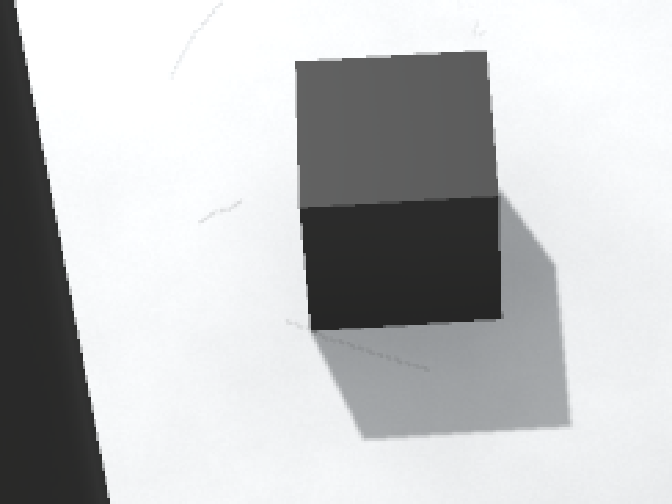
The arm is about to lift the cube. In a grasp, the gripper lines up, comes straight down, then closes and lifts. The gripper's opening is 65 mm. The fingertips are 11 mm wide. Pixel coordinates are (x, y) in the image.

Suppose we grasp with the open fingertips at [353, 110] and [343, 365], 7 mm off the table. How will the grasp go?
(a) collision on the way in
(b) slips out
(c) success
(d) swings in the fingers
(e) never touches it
c
